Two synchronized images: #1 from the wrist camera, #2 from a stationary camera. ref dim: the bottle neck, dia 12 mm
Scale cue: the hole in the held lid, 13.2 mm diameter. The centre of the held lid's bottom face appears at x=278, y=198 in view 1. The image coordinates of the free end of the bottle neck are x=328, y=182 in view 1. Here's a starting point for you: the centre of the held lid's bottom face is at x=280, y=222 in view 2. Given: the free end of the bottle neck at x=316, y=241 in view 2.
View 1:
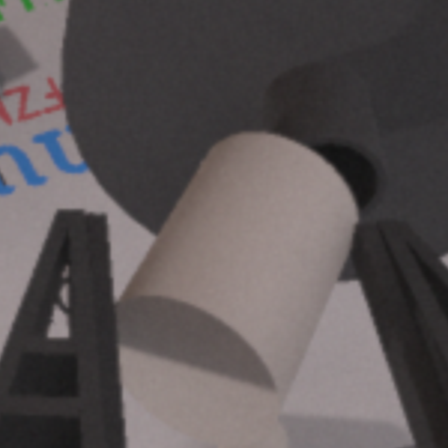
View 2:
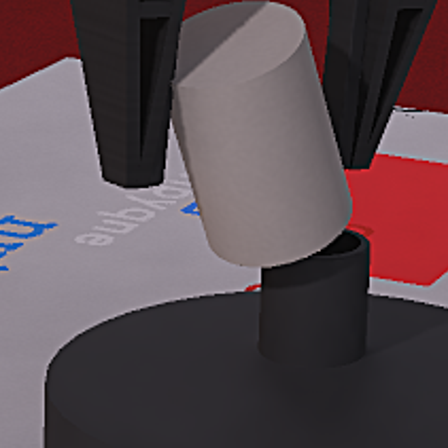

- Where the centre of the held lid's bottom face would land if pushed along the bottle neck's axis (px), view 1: x=276, y=177

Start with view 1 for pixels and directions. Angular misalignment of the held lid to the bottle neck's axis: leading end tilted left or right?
Right

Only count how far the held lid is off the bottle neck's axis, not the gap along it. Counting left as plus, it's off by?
5.2 mm

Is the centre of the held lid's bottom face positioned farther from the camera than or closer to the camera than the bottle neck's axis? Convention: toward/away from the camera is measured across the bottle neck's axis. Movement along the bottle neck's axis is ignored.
Closer

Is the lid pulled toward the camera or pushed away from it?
pulled
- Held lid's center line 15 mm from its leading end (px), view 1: x=225, y=300
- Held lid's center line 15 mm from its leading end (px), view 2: x=248, y=111
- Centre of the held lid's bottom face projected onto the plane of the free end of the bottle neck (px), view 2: x=279, y=250
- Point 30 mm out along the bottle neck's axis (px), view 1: x=371, y=427
